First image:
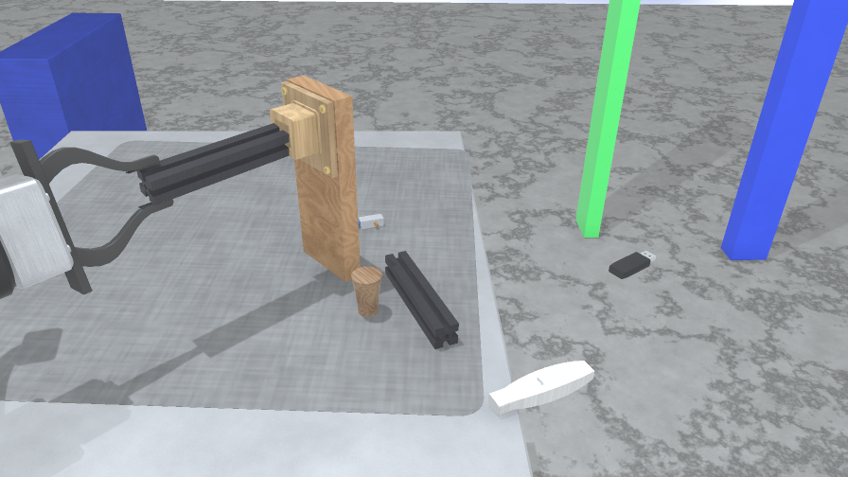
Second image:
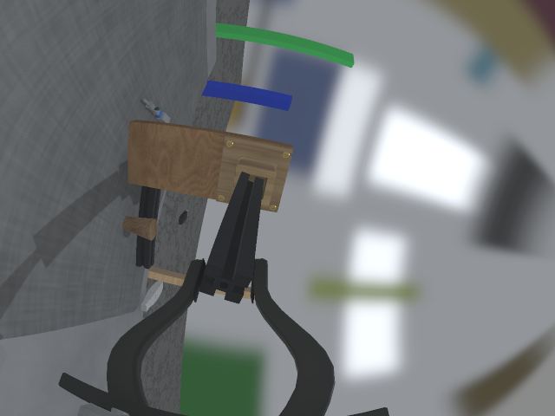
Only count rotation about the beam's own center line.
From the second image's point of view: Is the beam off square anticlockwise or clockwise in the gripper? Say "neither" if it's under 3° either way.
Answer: Clockwise

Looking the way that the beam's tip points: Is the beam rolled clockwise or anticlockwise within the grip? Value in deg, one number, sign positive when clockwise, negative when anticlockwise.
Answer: 25

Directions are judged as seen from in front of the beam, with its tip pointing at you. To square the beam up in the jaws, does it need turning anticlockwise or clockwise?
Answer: Clockwise
